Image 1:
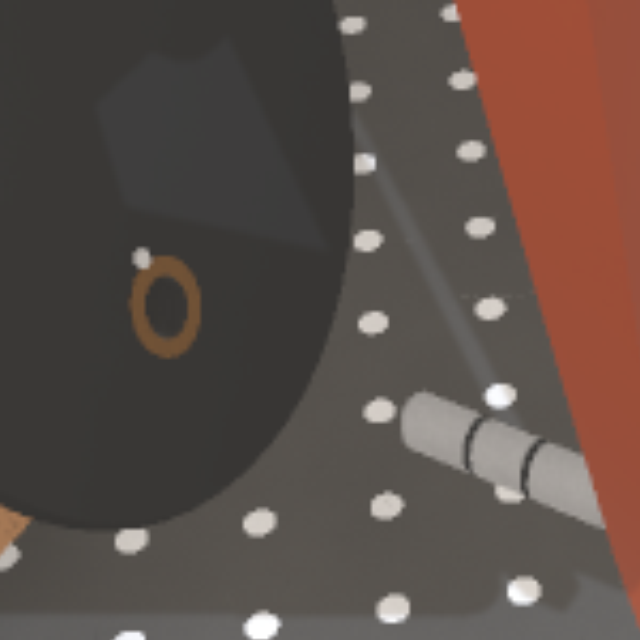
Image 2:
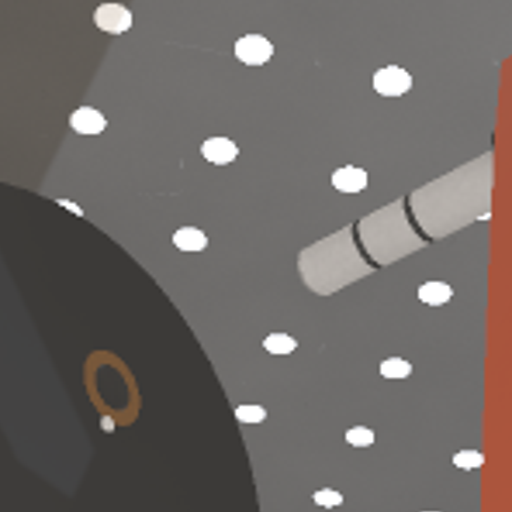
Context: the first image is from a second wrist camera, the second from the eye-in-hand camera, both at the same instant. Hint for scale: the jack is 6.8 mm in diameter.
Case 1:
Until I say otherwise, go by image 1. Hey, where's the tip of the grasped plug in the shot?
(411, 417)

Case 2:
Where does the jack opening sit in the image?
(166, 307)

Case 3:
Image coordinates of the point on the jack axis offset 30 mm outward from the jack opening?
(379, 392)

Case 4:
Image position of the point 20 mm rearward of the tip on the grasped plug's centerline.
(561, 479)

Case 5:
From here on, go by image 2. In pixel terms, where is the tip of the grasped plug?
(308, 275)

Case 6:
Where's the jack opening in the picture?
(112, 387)

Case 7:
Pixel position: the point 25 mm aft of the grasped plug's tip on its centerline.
(479, 187)

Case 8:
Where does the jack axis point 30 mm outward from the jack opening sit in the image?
(286, 300)

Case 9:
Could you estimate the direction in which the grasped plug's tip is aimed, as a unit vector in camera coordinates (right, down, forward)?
[-0.73, 0.44, 0.51]

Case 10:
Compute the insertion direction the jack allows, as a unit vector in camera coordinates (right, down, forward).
[-0.73, 0.43, 0.52]

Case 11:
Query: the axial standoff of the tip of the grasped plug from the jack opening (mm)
33.6 mm

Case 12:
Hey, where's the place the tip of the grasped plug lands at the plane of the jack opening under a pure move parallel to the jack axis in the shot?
(113, 374)

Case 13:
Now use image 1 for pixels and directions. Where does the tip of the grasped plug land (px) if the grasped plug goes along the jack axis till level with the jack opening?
(176, 323)

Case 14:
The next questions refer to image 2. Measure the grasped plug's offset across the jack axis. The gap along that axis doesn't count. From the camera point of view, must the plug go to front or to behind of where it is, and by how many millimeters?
To front, 1.6 mm

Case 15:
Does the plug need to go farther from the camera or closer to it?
Closer to the camera, by 1.6 mm.

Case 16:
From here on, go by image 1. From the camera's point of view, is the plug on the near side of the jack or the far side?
The far side.
